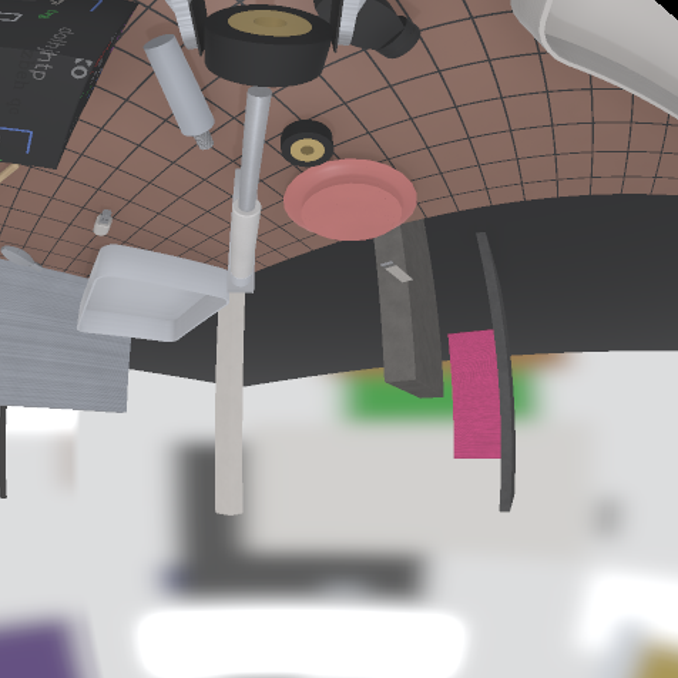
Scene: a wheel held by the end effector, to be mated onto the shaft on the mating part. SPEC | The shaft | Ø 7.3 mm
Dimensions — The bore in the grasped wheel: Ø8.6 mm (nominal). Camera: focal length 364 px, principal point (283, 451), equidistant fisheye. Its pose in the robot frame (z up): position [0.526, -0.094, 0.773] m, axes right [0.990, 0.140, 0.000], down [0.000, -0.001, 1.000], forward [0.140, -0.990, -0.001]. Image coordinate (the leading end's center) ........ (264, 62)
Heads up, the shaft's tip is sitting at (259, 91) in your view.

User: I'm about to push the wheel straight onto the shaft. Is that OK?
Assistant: No. Shift the wheel 1.8 mm closer to the camera. Then slide it straight on.
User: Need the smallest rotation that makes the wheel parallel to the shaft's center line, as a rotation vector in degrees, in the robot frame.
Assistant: [0, 0, 0]
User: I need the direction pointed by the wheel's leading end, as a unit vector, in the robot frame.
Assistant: [0.00, -1.00, 0.00]
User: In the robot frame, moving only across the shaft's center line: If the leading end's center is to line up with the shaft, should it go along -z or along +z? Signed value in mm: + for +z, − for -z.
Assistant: +1.8
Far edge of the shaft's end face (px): (260, 85)
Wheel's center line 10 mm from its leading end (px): (268, 35)
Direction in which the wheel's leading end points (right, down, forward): [-0.14, 0.00, 0.99]
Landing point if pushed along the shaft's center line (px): (260, 88)
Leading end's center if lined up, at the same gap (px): (263, 64)
